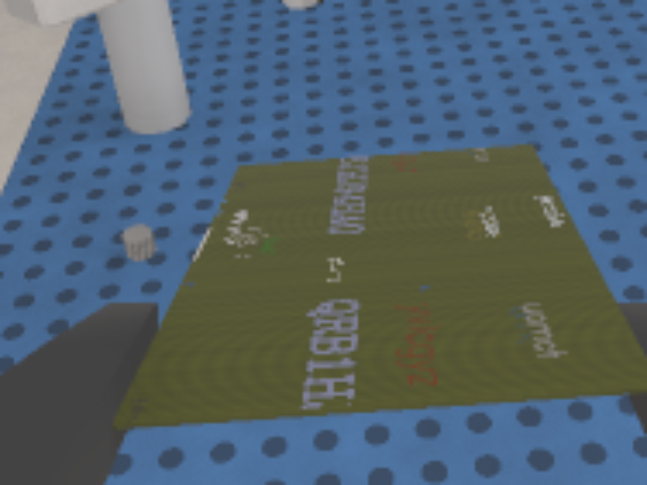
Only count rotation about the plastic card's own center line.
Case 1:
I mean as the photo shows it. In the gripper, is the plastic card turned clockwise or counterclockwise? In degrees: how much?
4° counterclockwise
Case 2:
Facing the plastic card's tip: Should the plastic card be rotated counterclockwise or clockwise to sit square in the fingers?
Counterclockwise
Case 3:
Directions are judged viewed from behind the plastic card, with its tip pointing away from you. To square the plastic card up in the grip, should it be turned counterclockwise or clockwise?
Clockwise
